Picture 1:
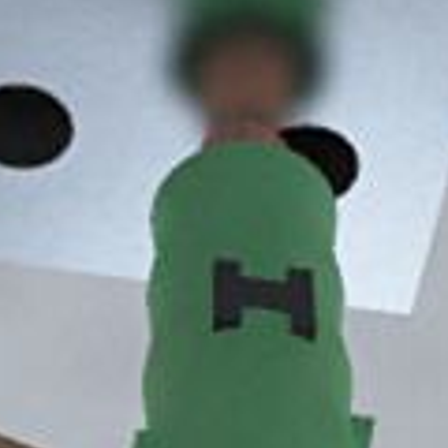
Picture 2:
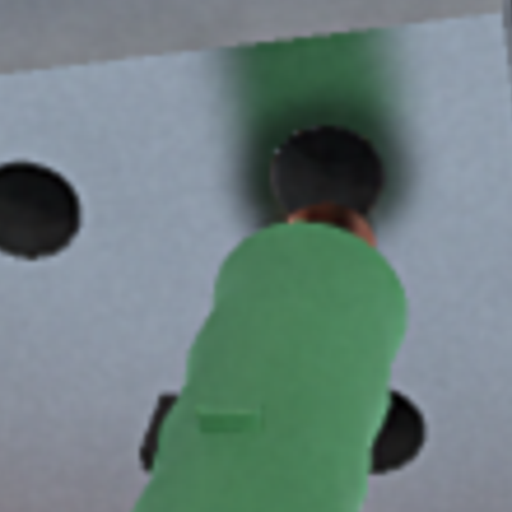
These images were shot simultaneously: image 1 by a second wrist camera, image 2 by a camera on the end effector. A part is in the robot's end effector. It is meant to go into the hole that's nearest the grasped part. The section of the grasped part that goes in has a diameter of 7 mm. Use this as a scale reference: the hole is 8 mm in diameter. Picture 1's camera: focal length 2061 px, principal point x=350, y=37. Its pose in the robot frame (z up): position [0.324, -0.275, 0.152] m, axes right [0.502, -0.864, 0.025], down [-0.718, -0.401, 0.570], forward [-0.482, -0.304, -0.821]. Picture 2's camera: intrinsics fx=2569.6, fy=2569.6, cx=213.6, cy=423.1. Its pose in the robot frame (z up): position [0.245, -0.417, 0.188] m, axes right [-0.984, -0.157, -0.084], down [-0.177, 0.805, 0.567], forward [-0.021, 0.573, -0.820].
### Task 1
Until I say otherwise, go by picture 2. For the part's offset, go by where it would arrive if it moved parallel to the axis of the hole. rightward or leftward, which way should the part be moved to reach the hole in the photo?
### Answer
leftward
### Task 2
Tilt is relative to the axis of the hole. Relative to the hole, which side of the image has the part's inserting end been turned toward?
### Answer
Right
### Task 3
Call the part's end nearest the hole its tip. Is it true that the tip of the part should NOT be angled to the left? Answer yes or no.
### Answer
no
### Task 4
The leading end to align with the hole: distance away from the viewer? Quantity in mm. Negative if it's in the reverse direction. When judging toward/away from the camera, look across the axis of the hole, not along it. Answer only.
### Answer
-5.2
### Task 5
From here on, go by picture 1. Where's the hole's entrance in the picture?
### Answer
x=306, y=166
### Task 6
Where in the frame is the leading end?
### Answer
x=242, y=155
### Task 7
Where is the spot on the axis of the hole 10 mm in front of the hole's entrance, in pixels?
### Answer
x=307, y=249
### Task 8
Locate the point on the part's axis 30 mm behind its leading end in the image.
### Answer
x=248, y=398
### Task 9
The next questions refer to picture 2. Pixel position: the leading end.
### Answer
x=329, y=242
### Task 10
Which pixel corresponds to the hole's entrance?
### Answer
x=327, y=176
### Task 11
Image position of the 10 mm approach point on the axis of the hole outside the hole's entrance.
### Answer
x=320, y=246
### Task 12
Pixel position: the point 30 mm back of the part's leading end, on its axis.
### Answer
x=257, y=478
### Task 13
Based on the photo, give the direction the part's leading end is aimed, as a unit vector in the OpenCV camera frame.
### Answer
[0.19, -0.56, 0.80]
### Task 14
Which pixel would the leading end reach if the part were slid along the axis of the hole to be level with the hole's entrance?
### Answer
x=330, y=238
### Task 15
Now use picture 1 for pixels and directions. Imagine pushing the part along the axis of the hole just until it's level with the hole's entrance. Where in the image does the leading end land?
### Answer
x=242, y=151
